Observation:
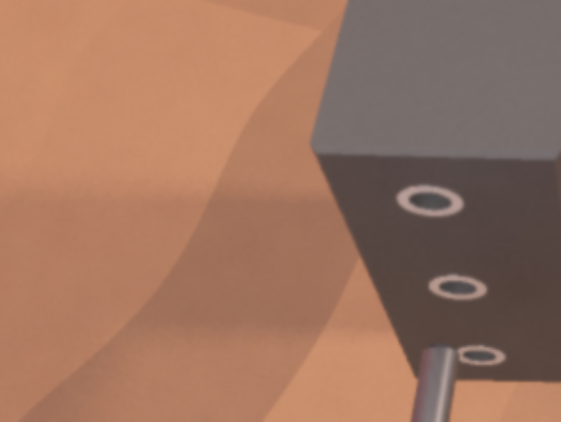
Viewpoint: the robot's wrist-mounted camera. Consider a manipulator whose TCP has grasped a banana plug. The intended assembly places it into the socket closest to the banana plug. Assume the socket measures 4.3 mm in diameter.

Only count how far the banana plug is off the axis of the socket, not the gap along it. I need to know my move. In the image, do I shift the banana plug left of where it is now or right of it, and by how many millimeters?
Right of it, 0.6 mm

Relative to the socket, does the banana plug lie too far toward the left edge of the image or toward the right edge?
It lies too far toward the left edge.
